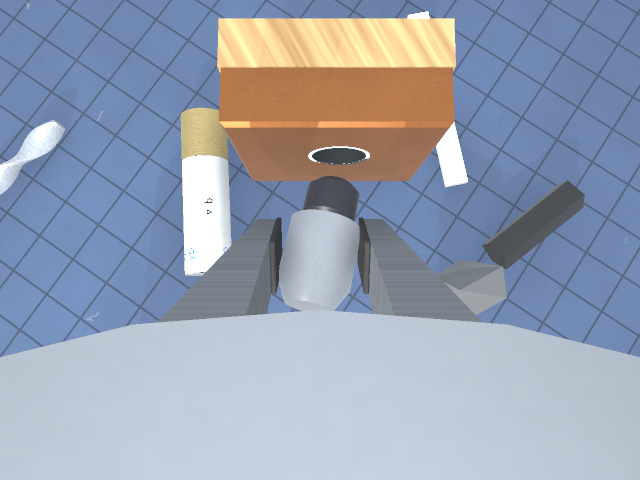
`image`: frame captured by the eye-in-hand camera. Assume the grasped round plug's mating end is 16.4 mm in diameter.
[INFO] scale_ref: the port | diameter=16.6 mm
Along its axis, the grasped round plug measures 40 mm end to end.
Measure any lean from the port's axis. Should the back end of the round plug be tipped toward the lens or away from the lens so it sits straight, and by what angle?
Away from the lens, 14°
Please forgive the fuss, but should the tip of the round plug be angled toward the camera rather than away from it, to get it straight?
Yes
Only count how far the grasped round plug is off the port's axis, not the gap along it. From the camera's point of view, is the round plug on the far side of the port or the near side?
The far side
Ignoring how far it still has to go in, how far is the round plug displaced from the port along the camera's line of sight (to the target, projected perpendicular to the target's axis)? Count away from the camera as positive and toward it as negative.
+4.3 mm
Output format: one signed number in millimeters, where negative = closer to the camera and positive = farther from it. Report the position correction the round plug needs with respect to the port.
-4.3
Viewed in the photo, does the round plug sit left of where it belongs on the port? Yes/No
Yes
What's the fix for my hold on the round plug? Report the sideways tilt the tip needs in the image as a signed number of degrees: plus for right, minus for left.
-11°
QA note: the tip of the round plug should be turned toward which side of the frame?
Left
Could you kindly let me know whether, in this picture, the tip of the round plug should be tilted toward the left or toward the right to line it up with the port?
The tip should be tilted toward the left.
